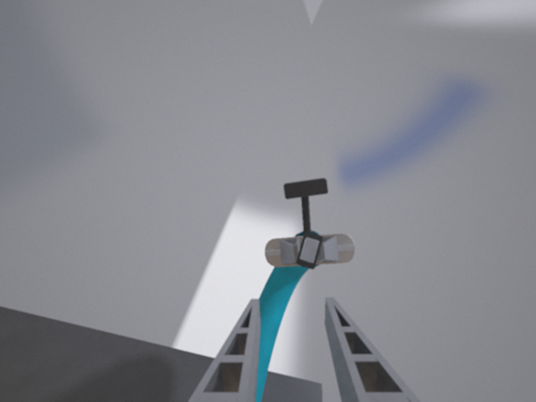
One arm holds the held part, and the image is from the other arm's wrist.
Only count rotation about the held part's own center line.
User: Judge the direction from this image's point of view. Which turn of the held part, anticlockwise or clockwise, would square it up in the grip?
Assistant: anticlockwise
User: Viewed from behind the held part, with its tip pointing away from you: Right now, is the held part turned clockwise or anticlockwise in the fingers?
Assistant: anticlockwise
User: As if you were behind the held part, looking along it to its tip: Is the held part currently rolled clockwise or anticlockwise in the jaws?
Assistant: anticlockwise
